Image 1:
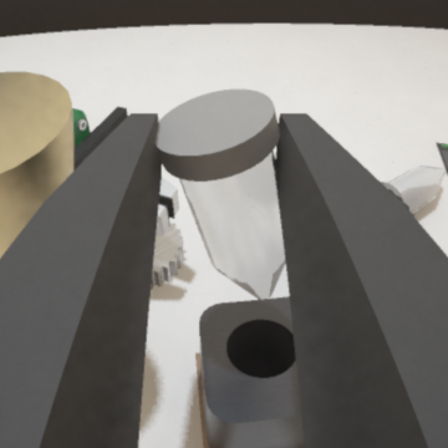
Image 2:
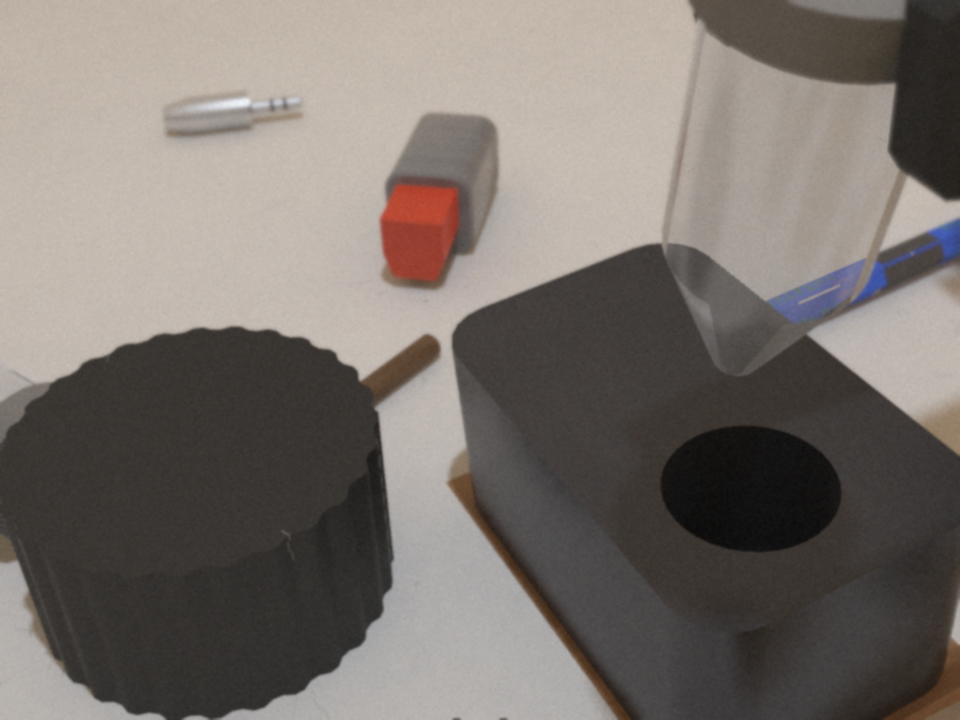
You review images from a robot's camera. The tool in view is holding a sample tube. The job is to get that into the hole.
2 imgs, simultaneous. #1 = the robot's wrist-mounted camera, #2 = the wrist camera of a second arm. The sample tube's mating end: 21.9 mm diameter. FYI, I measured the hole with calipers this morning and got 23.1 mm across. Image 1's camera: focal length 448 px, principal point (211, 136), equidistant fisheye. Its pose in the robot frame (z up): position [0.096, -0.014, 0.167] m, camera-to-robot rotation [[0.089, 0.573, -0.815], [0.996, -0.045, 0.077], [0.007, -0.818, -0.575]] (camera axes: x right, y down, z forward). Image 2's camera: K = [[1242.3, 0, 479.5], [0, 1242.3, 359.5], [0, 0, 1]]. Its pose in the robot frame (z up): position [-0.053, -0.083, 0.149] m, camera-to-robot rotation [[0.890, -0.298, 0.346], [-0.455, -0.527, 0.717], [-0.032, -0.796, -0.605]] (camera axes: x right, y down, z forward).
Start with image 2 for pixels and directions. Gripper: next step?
Swing the sample tube's rear end 8° to the left and 12° away from the viewer, pivoting on its tip. Move the sample tube 2.4 mm to the right and 3.1 mm away from the viewer. Then guide it straight in.
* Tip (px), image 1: (263, 292)
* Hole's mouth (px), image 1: (262, 347)
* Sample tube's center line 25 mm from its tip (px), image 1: (245, 231)
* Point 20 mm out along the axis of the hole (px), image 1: (268, 310)
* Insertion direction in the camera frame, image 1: [0.00, 0.86, 0.51]
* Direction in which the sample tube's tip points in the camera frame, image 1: [0.25, 0.83, 0.50]
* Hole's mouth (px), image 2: (749, 485)
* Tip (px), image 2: (735, 357)
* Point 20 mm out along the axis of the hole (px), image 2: (755, 368)
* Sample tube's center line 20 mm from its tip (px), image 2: (767, 240)
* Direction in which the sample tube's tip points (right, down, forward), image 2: [0.00, 0.60, 0.80]
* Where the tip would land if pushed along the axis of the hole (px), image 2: (730, 501)
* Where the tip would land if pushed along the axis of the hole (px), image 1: (257, 338)
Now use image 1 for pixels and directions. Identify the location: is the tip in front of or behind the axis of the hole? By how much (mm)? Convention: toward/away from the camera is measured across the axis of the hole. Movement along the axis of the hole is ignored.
3.4 mm behind
